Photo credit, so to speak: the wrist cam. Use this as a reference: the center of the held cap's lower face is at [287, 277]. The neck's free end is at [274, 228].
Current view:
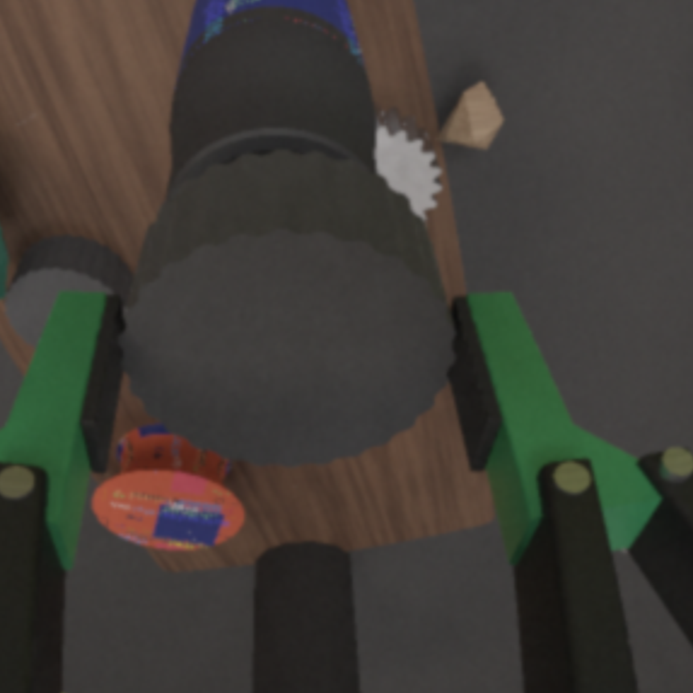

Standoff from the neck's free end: 23 mm
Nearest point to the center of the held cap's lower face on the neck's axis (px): [275, 306]
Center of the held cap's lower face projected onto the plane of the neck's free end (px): [284, 200]
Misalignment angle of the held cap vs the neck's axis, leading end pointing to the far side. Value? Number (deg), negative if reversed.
1
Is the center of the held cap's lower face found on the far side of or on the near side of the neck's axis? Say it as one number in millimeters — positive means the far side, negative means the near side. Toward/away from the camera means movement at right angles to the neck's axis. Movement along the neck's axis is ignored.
-7
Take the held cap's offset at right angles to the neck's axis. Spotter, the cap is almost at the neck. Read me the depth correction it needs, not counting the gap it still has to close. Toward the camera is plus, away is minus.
-7 mm
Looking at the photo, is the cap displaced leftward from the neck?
No
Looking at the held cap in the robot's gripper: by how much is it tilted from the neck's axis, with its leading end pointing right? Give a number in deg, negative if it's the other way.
1
